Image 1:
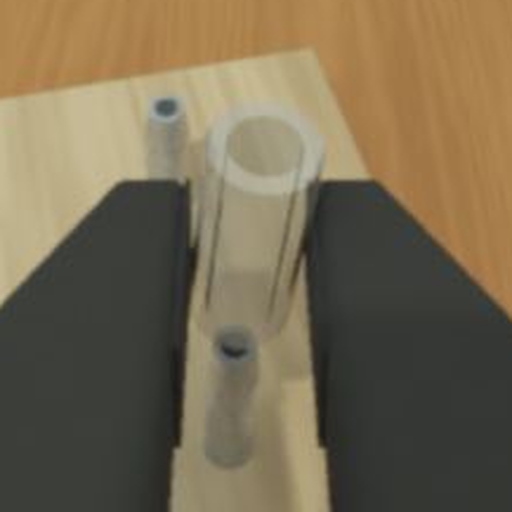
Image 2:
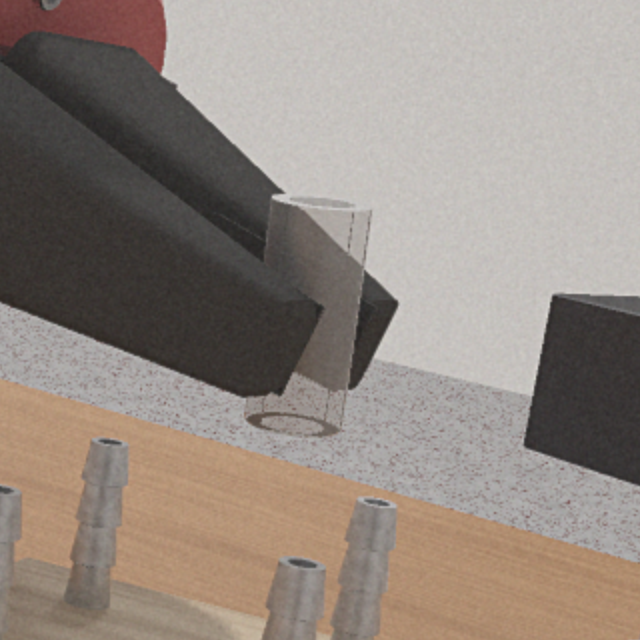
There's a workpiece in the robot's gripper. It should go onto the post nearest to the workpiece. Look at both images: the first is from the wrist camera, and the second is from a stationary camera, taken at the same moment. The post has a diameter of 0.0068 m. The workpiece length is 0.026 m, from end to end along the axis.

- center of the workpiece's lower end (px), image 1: (238, 302)
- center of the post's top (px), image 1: (234, 345)
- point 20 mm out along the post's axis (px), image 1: (240, 243)
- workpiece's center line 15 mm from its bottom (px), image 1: (253, 216)
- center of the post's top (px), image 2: (302, 563)
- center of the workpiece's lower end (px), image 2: (292, 424)
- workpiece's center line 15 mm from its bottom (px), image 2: (309, 296)
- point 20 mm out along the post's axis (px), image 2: (331, 393)
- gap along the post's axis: 15 mm
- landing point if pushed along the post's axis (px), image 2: (270, 553)
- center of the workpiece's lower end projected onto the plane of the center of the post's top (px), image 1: (234, 378)

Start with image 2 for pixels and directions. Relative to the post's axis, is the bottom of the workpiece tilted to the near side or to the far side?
far side

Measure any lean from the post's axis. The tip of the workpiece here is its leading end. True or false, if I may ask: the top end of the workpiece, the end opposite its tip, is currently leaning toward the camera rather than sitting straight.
True

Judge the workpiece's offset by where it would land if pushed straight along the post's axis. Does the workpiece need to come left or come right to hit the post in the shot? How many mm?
Right, 4 mm

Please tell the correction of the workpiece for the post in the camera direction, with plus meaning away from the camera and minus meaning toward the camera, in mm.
-2 mm

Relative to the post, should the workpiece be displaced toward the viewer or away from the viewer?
Toward the viewer
